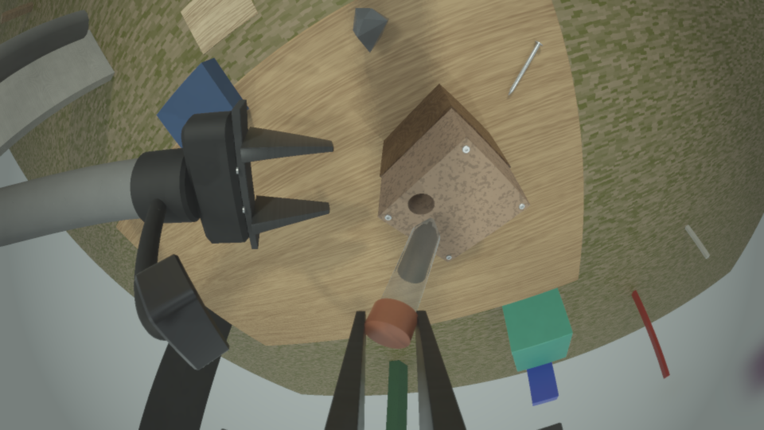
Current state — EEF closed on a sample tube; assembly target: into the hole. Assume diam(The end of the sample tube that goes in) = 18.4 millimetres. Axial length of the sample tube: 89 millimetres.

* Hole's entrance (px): (421, 204)
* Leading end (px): (431, 220)
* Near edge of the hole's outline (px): (419, 193)
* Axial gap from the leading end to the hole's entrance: 14.7 mm
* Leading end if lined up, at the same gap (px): (422, 218)
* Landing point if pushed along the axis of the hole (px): (429, 206)

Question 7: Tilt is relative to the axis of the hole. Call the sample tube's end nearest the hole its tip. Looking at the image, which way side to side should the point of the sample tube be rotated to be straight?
Left

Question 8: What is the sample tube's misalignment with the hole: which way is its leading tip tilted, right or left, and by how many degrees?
Right, 16 degrees

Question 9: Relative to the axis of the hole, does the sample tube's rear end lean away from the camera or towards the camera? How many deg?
8° towards

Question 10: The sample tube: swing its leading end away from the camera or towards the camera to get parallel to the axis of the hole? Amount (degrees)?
8° towards
